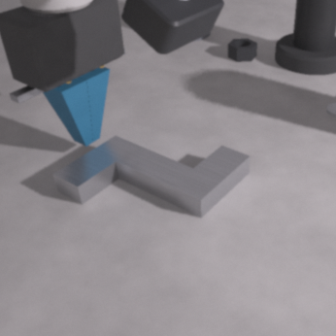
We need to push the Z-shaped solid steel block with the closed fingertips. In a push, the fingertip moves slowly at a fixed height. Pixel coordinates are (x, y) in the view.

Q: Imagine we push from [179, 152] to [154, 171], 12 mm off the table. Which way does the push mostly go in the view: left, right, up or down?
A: left

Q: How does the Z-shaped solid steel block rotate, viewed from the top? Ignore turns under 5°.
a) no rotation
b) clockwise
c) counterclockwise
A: a
